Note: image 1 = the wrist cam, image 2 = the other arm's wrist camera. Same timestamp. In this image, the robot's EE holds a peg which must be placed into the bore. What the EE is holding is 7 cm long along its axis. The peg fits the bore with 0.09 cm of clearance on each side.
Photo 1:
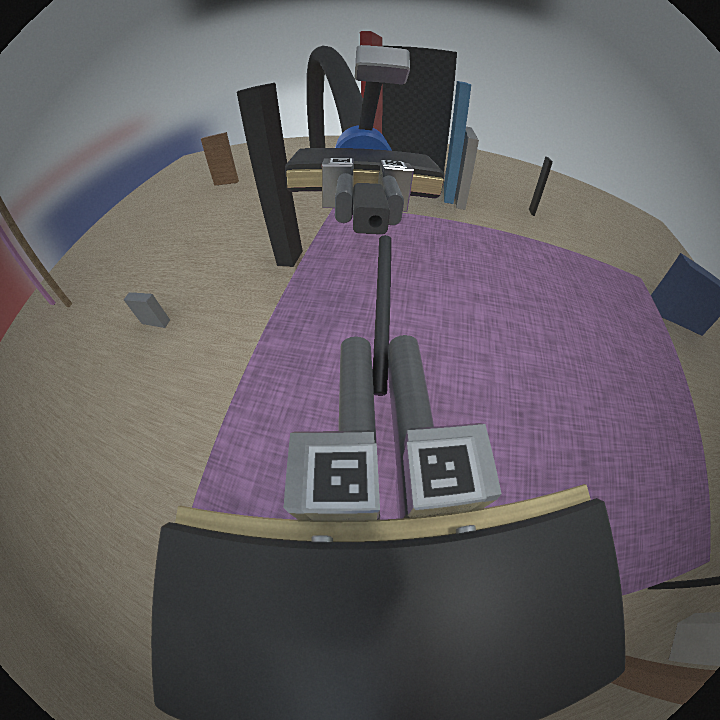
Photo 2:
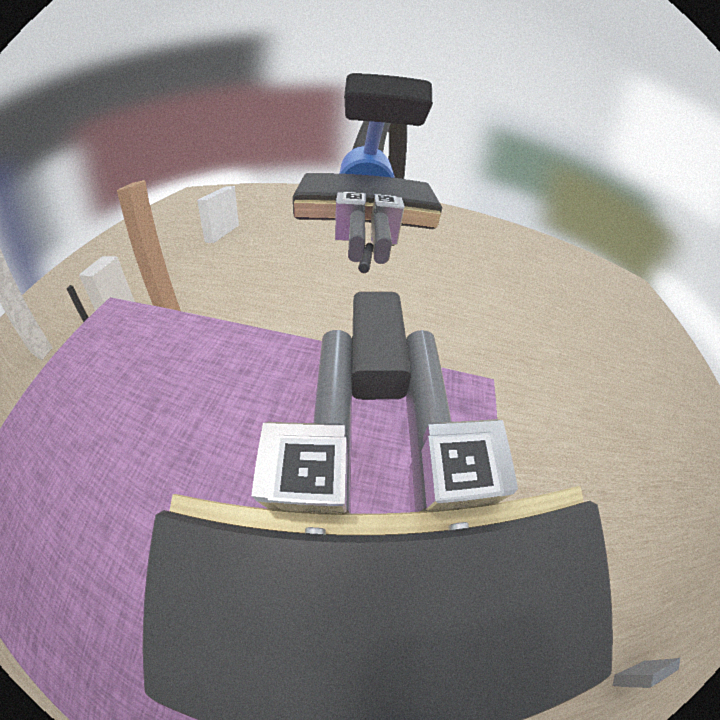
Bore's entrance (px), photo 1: [375, 221]
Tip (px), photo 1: [385, 238]
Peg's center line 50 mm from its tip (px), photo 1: [381, 340]
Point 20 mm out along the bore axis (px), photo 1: [378, 239]
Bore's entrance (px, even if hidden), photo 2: [370, 306]
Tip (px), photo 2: [364, 268]
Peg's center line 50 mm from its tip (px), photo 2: [368, 250]
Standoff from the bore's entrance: 0.0245 m
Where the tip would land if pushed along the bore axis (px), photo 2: [364, 301]
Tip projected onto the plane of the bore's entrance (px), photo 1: [381, 216]

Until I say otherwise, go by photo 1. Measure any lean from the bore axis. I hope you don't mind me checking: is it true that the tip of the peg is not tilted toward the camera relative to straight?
No

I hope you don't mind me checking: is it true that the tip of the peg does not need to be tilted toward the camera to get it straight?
Yes

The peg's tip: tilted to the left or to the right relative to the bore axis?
Right

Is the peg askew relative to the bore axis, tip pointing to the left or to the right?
Right

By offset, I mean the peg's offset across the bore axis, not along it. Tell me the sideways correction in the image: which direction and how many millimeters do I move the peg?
Left, 3.4 mm

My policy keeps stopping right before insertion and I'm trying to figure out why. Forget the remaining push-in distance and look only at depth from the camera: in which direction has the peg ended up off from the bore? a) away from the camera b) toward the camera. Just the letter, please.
b

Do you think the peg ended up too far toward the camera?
Yes
